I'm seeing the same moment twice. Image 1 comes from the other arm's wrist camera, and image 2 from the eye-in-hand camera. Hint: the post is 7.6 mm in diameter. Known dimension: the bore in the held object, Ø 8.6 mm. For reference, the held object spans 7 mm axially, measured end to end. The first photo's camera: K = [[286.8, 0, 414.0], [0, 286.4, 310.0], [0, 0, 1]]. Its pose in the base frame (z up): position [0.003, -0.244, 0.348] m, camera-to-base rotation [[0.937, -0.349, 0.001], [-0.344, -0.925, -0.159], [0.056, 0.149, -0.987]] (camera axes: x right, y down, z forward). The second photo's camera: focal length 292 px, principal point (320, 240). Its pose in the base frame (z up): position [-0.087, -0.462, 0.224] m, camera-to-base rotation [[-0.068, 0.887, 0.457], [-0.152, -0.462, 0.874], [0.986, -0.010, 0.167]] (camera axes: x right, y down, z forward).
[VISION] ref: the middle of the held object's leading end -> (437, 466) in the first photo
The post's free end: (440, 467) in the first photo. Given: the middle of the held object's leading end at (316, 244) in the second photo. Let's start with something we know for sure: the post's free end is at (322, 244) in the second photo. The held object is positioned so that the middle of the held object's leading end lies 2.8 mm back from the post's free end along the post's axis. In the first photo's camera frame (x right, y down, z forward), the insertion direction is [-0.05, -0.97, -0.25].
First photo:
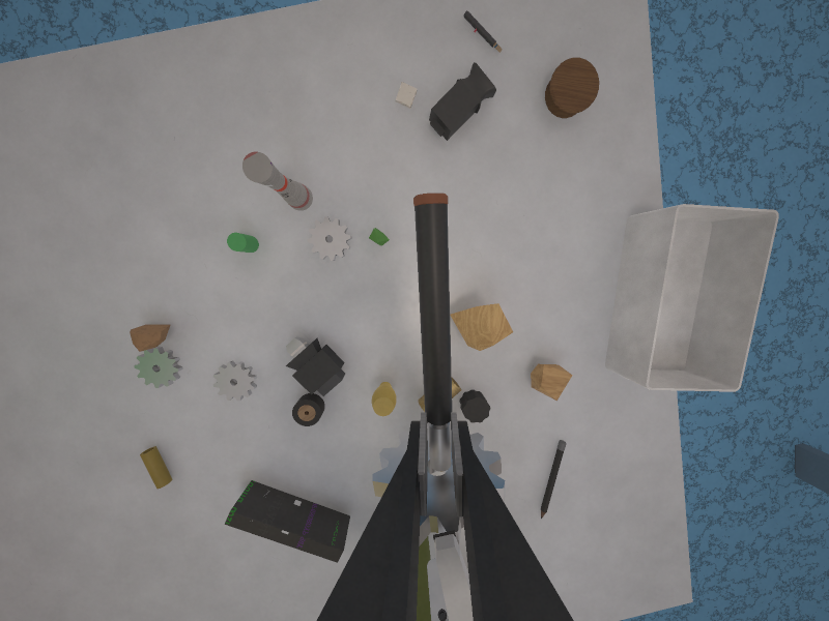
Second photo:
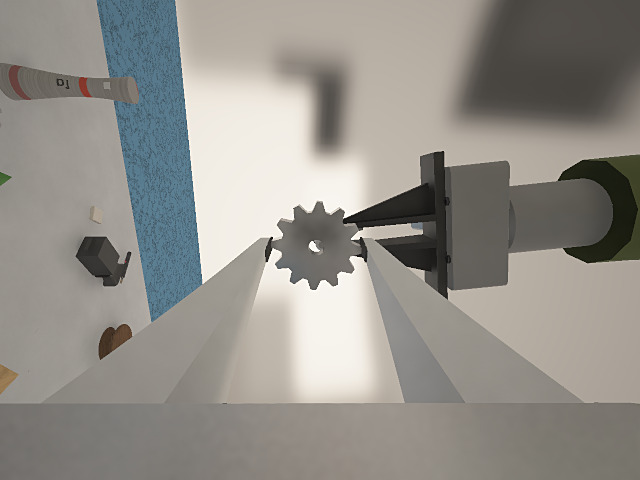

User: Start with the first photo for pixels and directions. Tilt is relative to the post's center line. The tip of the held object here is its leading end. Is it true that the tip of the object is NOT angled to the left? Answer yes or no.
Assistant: no
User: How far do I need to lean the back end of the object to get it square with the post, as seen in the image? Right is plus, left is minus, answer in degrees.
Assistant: -2.4°
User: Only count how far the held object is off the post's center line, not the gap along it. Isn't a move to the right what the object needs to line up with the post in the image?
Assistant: Yes
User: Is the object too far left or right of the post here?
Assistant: left
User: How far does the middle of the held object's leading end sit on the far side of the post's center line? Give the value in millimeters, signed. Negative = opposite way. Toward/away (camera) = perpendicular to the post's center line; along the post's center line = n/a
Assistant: 3
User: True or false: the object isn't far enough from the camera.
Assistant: False
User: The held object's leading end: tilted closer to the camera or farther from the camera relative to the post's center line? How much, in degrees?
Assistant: closer, 3.5 degrees
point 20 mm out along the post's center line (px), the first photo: (442, 510)
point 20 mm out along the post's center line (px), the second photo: (325, 252)
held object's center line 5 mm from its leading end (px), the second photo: (316, 246)
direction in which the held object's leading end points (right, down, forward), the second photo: [-0.01, -0.23, 0.97]
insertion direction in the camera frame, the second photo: [-0.07, -0.19, 0.98]
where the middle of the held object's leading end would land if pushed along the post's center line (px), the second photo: (316, 243)
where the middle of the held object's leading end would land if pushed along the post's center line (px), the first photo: (436, 460)
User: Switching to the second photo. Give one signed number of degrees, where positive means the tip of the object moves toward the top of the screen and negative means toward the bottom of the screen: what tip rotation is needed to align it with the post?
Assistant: -2.7
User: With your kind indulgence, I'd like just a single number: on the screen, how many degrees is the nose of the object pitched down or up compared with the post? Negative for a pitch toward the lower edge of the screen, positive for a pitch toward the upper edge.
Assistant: +2.7°
